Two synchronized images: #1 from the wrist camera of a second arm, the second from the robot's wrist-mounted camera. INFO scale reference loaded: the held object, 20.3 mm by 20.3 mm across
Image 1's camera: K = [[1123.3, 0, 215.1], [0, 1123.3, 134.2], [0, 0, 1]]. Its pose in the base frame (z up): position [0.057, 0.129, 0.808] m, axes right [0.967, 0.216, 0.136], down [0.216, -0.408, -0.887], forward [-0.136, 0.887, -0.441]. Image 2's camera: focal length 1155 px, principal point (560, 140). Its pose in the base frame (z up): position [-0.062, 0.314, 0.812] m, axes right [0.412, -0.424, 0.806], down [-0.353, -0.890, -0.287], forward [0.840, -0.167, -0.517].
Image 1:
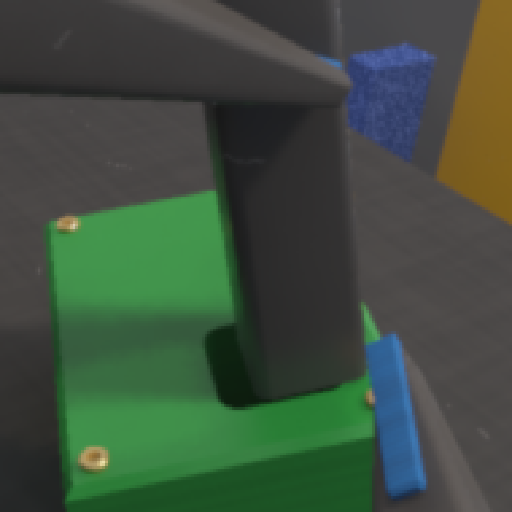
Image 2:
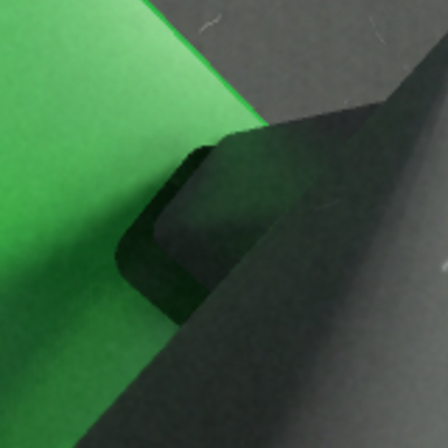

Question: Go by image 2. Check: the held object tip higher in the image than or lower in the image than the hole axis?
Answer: Higher

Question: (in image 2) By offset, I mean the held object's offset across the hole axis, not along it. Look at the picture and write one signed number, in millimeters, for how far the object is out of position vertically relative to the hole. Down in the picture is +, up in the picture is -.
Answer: -3.0 mm

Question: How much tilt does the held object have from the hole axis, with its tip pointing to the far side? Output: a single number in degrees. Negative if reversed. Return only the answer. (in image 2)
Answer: +1

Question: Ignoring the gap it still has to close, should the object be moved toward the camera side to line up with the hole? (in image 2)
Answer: Yes

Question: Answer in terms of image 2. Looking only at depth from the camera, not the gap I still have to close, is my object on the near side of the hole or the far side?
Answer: It's on the far side.
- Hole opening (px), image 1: (272, 357)
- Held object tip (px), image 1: (300, 352)
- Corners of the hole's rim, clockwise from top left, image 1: (199, 330), (319, 306), (353, 386), (221, 414)
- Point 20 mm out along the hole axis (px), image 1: (262, 266)
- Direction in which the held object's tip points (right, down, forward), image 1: [0.13, 0.87, 0.48]
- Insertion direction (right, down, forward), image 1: [0.11, 0.87, 0.48]
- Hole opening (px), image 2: (215, 248)
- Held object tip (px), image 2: (240, 224)
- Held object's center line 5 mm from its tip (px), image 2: (259, 222)
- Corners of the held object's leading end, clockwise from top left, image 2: (232, 124), (325, 217), (248, 326), (144, 233)
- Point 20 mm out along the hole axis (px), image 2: (297, 241)
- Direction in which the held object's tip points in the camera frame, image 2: [-0.72, 0.11, 0.69]
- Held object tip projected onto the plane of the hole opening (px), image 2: (239, 225)
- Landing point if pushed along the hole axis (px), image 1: (300, 354)
